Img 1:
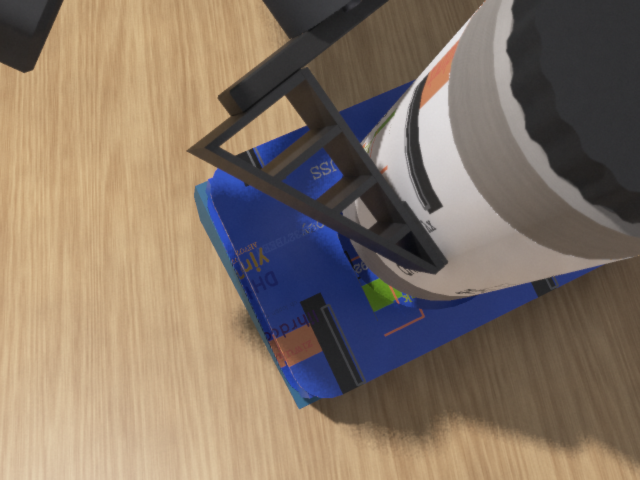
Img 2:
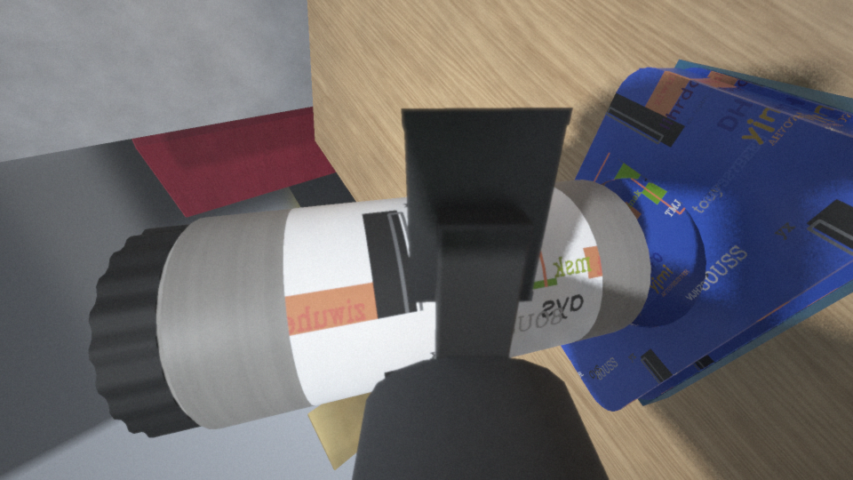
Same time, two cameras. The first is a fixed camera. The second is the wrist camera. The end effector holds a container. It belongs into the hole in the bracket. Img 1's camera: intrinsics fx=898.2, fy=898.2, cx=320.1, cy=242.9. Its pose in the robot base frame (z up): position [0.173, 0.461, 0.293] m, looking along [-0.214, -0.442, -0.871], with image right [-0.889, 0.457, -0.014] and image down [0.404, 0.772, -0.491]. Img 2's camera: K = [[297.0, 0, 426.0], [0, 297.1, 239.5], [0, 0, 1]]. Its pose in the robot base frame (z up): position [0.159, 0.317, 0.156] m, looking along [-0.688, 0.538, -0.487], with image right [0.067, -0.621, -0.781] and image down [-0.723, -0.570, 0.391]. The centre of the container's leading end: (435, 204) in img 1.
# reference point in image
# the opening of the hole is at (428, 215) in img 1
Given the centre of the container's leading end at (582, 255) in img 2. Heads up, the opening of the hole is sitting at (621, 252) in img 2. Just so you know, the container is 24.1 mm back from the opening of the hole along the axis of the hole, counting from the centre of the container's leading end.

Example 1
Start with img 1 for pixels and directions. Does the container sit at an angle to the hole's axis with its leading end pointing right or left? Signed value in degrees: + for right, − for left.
-1
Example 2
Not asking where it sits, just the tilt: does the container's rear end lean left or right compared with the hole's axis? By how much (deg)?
1 degree right
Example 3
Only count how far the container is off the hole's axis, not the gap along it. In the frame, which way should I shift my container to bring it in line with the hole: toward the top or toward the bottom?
top
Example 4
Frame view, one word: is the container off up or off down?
down
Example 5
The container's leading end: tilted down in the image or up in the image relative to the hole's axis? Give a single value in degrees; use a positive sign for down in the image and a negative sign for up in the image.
0
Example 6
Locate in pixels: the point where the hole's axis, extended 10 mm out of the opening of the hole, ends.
(436, 209)
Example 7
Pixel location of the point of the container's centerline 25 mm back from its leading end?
(461, 188)
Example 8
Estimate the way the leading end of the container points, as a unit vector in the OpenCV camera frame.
[-0.18, 0.14, 0.97]
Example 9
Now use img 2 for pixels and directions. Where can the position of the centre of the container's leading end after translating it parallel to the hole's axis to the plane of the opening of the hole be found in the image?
(628, 247)
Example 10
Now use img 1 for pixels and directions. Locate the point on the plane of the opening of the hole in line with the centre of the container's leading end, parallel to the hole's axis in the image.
(415, 217)
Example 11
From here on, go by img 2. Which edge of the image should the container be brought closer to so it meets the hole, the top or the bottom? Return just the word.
bottom
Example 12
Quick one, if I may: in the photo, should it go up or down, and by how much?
Down, 1.8 mm
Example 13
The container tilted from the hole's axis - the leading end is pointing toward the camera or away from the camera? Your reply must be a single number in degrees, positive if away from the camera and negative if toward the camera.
-1
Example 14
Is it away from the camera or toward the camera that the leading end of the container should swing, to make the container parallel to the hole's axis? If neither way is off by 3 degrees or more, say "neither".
neither
